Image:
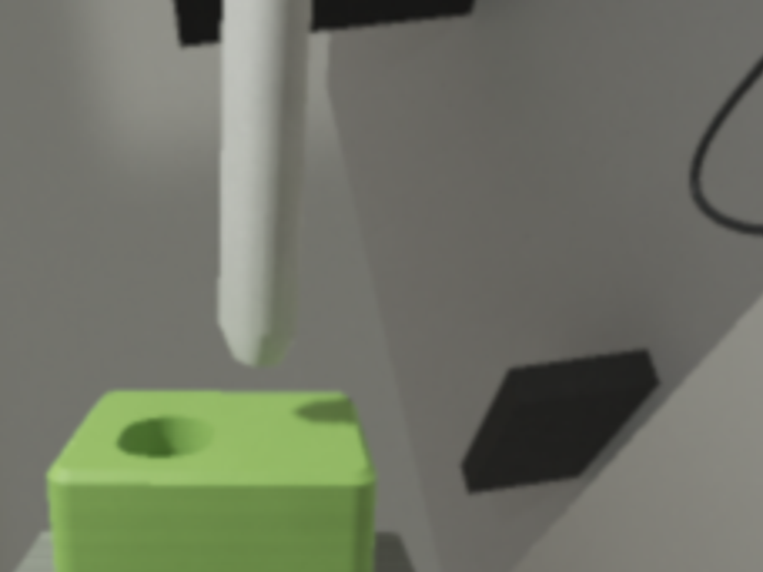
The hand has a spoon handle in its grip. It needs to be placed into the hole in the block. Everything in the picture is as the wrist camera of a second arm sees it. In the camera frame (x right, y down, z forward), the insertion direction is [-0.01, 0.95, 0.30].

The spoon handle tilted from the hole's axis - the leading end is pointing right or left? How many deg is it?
1.5° left
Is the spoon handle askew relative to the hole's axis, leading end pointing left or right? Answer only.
Left
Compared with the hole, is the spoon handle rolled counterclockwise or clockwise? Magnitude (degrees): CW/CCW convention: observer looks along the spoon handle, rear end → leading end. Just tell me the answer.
28.4° counterclockwise
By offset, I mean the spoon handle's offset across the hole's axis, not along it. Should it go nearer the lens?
Yes
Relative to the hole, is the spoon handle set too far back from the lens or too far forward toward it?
Too far back from the lens, 4.9 mm.
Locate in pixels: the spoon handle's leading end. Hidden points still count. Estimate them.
[257, 359]
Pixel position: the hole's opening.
[166, 435]
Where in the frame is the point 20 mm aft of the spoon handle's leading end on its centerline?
[261, 182]
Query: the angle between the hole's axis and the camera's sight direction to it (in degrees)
71.9
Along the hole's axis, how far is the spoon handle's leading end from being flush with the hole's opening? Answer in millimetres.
7.6 mm
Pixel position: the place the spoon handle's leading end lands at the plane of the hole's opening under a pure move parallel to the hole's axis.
[257, 421]
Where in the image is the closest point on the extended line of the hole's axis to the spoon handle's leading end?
[164, 370]
